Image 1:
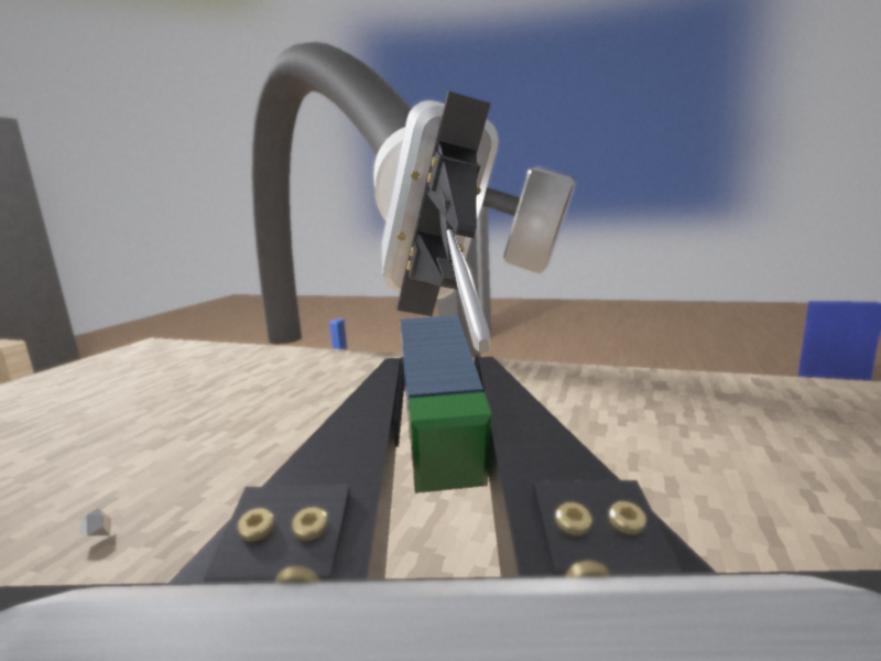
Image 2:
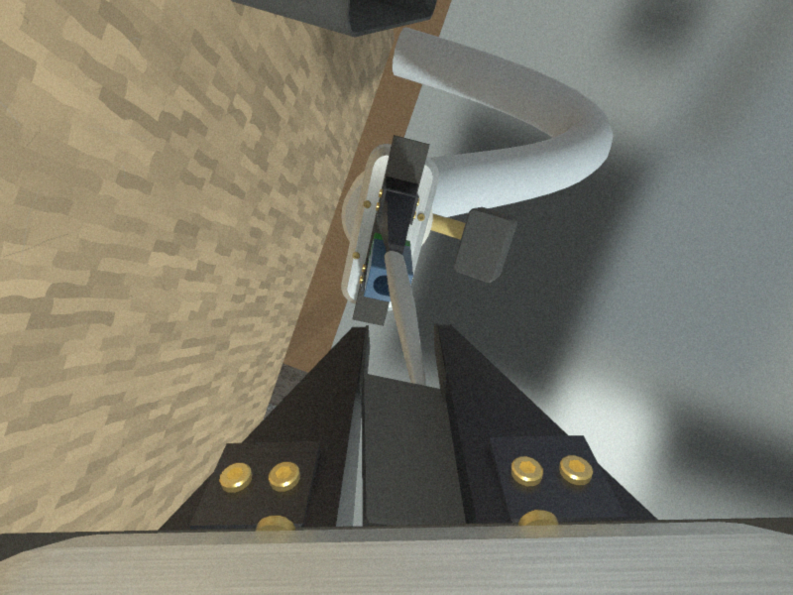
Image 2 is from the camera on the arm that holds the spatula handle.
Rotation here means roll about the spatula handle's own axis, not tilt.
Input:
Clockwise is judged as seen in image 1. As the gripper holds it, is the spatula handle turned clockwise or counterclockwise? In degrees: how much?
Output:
19° counterclockwise
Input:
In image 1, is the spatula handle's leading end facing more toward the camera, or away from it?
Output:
Toward
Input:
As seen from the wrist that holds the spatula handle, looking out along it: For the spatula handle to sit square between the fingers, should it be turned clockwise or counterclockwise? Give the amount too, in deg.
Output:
19° counterclockwise
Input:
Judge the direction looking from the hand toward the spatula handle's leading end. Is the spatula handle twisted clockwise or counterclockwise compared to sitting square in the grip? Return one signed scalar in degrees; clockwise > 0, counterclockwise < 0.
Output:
+19
